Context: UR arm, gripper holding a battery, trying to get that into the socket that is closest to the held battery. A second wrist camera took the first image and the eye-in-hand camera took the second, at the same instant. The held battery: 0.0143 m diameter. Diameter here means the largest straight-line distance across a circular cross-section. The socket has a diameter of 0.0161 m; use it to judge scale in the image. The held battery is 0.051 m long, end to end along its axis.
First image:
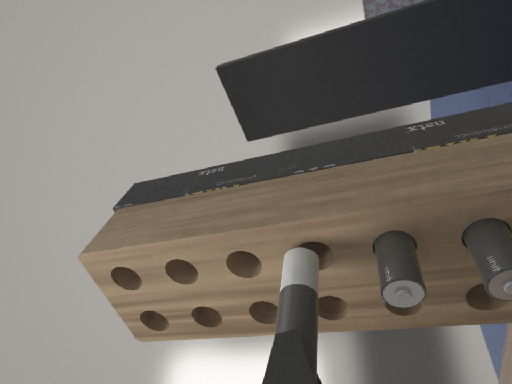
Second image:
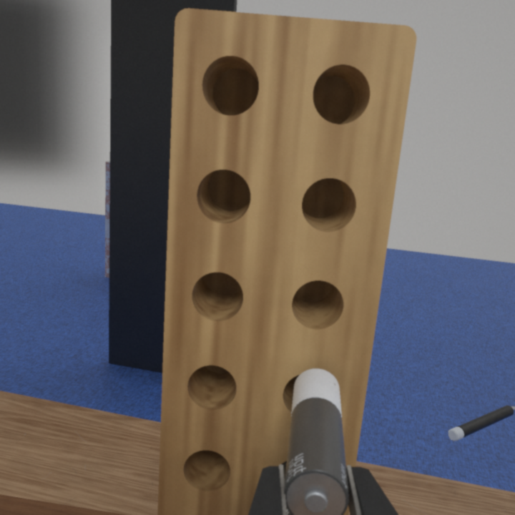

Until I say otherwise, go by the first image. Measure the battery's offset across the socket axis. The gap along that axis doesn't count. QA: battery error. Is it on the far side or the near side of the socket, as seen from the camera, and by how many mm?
Near side, 0.7 mm

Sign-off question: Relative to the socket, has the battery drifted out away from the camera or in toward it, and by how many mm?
In toward the camera, 0.7 mm

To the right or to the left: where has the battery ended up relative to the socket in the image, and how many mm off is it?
To the left, 5.0 mm

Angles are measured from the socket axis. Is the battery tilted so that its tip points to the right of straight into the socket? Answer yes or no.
no

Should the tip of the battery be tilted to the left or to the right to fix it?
The tip should be tilted to the right.

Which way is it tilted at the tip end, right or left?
left

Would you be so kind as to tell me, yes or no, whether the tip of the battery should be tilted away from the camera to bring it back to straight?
Yes
